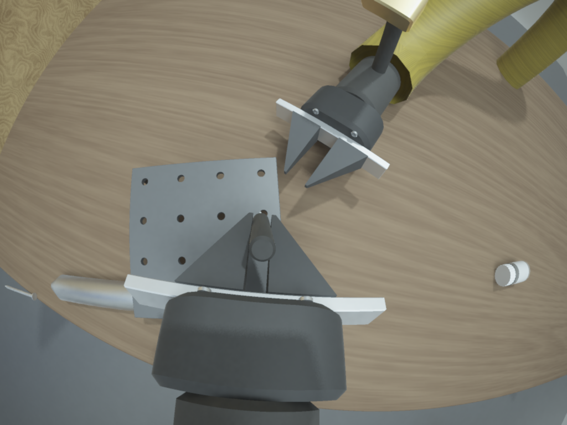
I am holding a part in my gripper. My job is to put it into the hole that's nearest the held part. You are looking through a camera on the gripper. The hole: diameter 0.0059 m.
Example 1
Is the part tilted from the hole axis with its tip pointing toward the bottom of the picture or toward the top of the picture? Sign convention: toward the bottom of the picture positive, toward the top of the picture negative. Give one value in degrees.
-17
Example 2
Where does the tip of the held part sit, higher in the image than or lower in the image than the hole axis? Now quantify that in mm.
Higher, 0.8 mm
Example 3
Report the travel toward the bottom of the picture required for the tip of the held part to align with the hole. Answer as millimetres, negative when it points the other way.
0.8
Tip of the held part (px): (260, 212)
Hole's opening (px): (263, 213)
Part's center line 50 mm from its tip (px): (260, 225)
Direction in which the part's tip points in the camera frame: [-0.10, -0.13, 0.99]
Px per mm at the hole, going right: 1.4
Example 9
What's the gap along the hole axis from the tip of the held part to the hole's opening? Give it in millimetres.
Unclear when looking along the axis: about 0 to 7 mm. A look from the side would help.
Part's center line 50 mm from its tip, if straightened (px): (261, 195)
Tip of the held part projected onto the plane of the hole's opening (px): (260, 212)
